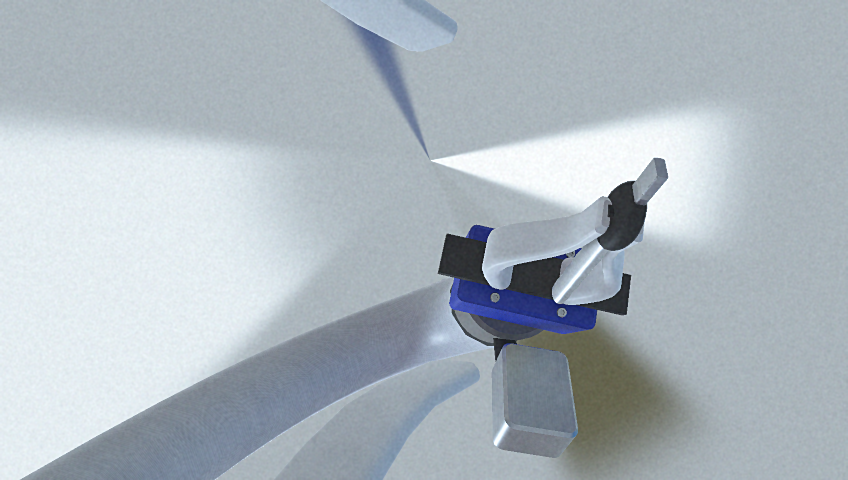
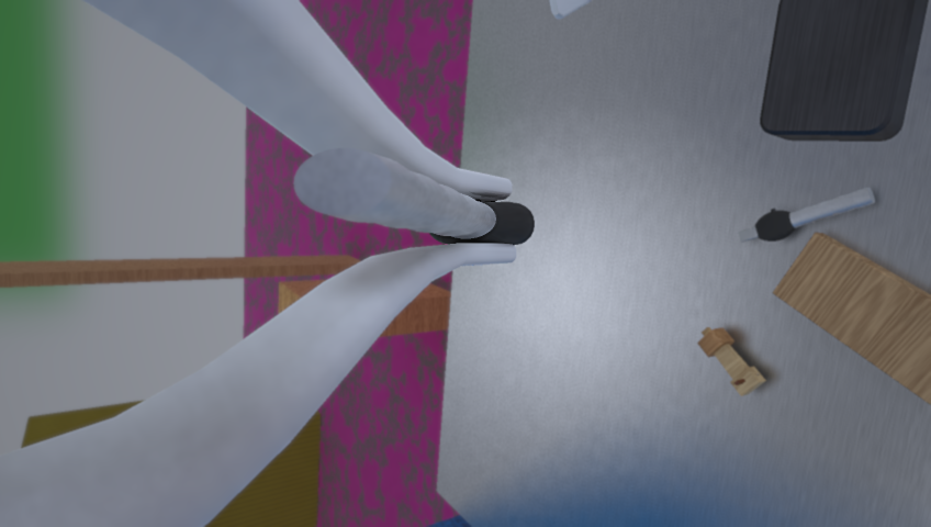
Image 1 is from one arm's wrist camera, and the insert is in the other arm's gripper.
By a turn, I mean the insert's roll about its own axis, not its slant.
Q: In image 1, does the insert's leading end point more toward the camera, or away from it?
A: Toward
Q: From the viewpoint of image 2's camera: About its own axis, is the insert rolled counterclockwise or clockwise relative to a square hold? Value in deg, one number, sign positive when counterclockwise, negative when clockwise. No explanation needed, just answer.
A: -5
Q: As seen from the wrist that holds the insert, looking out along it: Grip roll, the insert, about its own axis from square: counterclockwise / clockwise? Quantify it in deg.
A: Clockwise, 5°
